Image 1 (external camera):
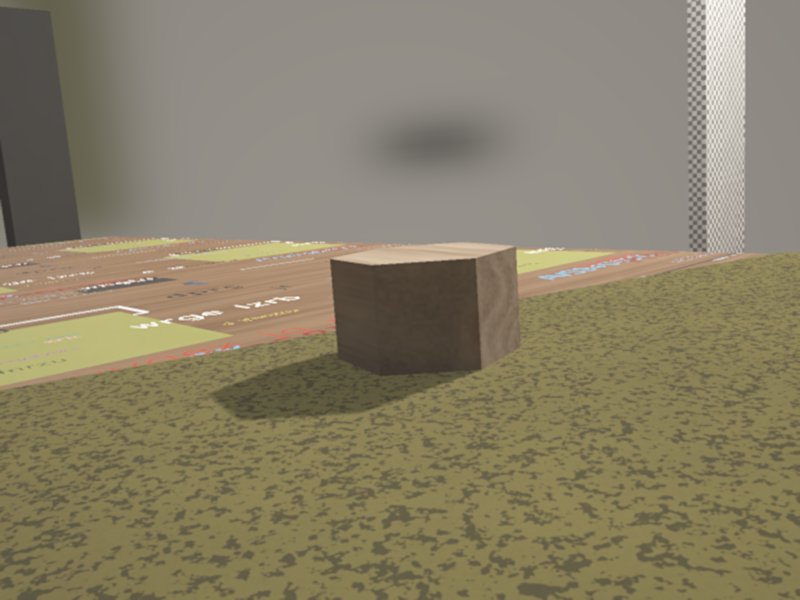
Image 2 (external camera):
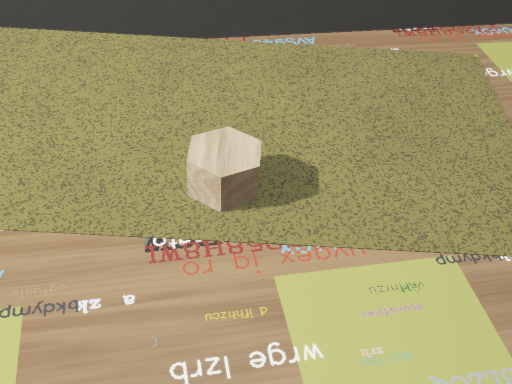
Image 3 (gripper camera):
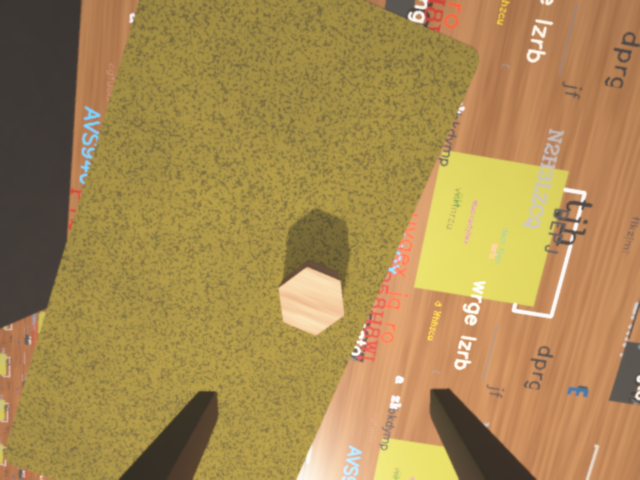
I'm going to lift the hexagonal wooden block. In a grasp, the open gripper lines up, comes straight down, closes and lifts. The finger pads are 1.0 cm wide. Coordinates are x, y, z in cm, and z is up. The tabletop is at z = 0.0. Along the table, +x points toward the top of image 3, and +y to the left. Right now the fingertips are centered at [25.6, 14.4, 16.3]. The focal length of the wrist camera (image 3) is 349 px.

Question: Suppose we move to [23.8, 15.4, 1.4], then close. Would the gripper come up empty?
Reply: No.
